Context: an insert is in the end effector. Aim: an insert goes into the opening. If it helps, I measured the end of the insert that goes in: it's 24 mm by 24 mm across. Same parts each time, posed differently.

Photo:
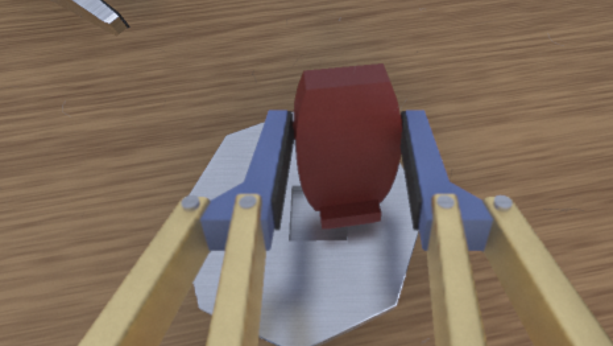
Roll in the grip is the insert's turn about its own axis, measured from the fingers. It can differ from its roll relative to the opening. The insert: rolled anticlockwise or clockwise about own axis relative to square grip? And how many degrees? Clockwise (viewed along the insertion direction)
9° anticlockwise
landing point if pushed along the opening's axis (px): (346, 211)

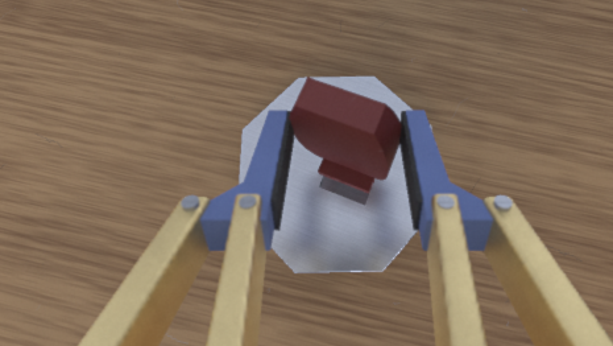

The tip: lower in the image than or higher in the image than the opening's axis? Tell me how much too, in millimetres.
0.9 mm higher

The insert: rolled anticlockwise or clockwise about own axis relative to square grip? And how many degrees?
22° clockwise
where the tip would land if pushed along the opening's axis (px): (354, 171)

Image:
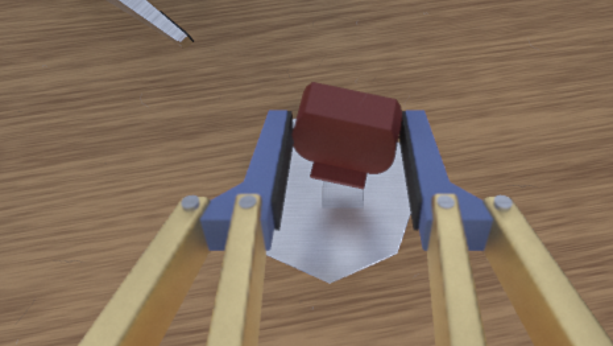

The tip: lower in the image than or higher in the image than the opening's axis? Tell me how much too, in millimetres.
2.9 mm lower

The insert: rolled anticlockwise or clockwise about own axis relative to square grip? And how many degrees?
12° clockwise
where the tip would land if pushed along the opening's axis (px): (343, 192)

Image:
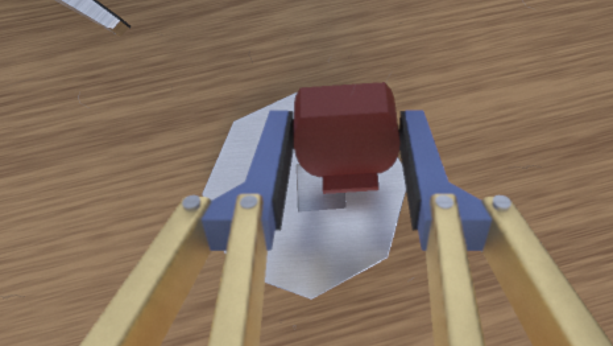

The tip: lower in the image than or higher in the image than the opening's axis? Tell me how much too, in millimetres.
2.5 mm higher

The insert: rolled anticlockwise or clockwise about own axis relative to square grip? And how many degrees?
3° anticlockwise
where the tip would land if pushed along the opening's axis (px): (349, 180)

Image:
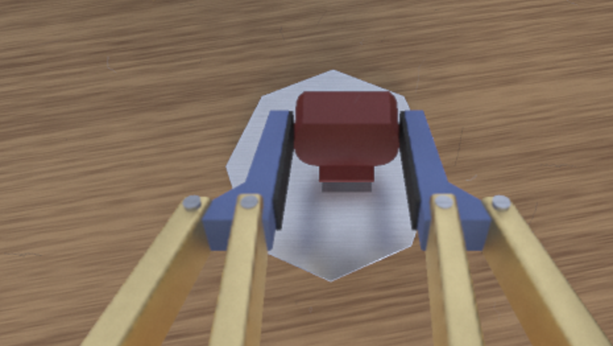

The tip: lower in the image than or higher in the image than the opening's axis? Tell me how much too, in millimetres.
0.0 mm

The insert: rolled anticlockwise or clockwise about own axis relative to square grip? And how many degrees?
0°
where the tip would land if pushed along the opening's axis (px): (346, 167)

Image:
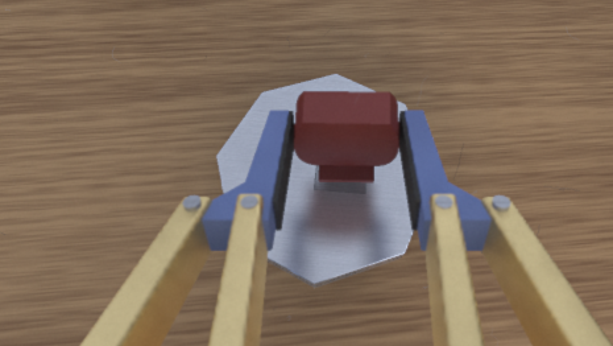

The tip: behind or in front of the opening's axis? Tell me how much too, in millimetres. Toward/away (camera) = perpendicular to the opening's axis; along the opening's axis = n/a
0.3 mm in front

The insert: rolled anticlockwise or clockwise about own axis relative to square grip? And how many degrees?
1° clockwise
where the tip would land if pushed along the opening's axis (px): (345, 168)

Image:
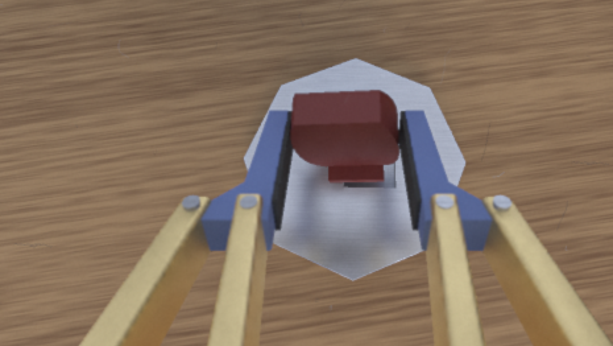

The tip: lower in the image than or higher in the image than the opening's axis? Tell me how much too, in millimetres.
0.3 mm lower

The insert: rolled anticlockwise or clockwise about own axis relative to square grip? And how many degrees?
0°
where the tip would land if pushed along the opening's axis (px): (357, 162)

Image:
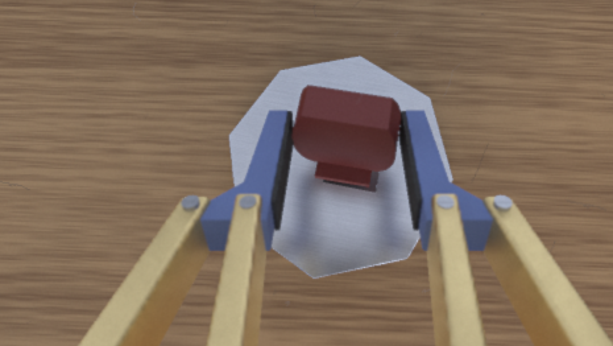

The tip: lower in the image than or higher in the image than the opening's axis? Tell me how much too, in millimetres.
0.3 mm higher

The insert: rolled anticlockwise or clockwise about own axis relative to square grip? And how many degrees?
9° clockwise
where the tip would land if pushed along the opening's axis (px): (346, 160)
